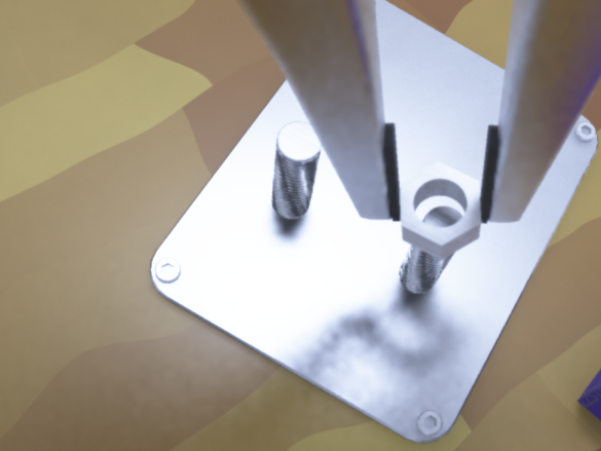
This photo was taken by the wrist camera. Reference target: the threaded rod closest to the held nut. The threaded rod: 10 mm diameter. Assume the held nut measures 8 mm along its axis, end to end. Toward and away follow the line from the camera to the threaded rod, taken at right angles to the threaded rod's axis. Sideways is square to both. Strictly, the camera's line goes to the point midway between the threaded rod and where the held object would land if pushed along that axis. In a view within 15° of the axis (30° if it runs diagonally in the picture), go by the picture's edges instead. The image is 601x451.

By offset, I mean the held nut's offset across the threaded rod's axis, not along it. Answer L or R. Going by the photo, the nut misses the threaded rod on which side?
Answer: L
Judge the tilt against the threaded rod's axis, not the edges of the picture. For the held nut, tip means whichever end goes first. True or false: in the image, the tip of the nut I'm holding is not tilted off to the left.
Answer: True
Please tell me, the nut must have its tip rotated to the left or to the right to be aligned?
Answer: To the left.
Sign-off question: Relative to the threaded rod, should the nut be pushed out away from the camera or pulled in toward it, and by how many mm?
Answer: Out away from the camera, 2 mm
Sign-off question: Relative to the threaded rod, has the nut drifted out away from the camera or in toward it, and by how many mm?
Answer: In toward the camera, 2 mm
